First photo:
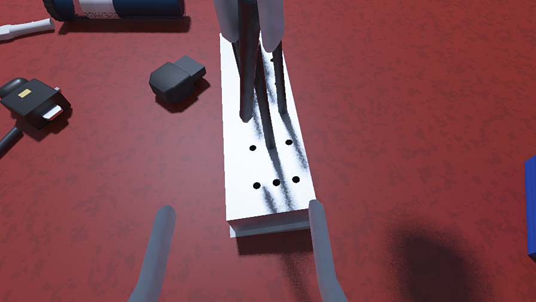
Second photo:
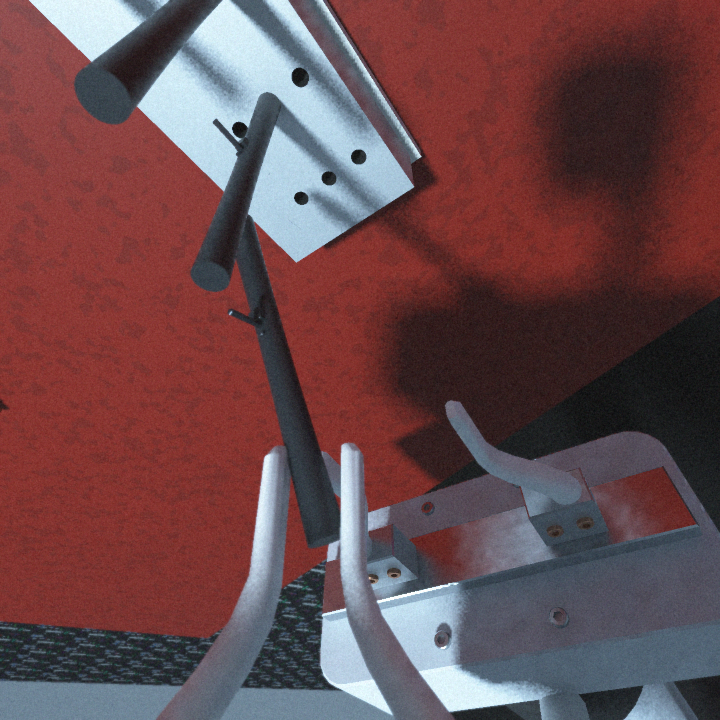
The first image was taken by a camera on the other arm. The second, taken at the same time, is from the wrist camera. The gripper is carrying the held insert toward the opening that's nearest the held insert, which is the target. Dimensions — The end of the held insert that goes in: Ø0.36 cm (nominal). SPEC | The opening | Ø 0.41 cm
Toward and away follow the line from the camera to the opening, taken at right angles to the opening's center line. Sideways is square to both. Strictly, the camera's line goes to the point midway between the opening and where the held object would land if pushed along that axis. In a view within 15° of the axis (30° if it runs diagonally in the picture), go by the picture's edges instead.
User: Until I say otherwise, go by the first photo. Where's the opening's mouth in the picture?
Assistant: (252, 148)
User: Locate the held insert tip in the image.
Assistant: (245, 119)
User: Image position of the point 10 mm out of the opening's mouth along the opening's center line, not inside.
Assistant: (249, 137)
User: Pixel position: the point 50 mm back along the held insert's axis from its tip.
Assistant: (248, 51)
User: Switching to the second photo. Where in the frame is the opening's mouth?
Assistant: (240, 130)
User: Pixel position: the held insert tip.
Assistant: (235, 206)
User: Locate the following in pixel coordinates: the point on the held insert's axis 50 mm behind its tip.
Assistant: (292, 413)
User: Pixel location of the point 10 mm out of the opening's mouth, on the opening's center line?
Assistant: (232, 148)
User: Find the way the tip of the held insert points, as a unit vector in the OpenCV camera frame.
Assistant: [-0.31, -0.82, 0.49]
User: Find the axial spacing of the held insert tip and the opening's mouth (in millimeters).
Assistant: 30.1 mm
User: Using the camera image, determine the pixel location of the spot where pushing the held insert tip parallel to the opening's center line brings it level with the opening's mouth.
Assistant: (257, 143)
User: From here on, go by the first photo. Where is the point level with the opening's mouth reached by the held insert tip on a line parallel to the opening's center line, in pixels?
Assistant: (255, 154)
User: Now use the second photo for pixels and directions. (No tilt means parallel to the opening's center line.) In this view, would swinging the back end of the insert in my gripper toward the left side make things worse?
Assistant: No
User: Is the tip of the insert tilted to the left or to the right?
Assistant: The tip is tilted to the left.
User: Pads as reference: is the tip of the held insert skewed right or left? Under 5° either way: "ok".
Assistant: Left
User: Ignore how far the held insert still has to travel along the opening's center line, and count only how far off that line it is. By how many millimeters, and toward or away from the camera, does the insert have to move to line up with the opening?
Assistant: 1.0 mm toward the camera.
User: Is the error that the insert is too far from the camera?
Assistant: Yes
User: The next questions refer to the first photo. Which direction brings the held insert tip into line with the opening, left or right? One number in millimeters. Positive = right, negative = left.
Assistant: -0.4
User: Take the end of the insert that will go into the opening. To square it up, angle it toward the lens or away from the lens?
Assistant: Toward the lens
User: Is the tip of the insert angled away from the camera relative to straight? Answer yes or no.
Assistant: yes
